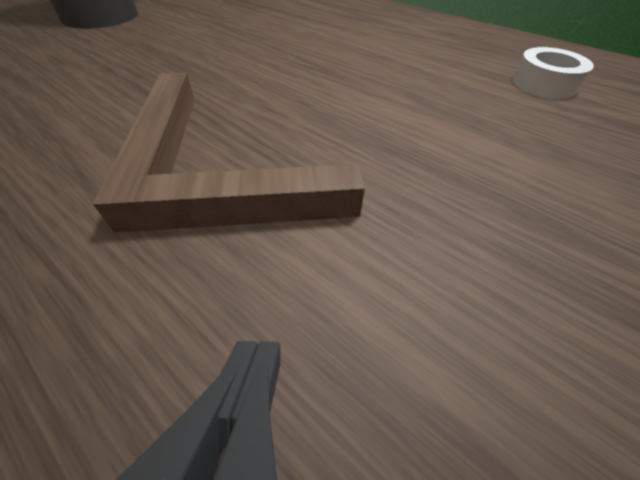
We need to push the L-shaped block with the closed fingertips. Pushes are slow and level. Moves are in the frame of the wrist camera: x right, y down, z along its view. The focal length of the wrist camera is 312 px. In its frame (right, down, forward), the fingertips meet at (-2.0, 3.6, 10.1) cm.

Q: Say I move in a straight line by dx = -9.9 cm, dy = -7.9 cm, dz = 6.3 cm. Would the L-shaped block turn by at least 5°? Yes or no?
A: Yes

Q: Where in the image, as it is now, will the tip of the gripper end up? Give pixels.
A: (94, 158)
